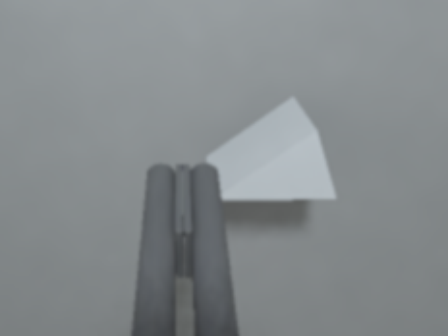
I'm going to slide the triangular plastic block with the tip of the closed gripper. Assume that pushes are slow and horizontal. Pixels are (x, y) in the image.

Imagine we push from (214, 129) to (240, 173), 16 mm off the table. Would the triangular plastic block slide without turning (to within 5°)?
No

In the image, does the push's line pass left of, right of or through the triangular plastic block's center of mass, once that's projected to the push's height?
Left of it

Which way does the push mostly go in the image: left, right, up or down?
down
